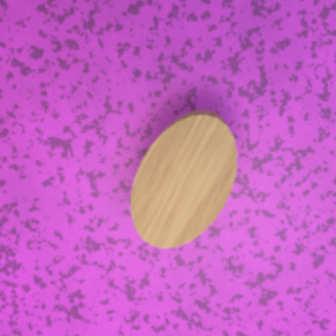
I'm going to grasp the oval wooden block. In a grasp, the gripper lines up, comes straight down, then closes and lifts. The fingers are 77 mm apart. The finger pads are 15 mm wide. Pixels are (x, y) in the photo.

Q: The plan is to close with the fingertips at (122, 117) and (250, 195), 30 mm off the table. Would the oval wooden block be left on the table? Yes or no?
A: No
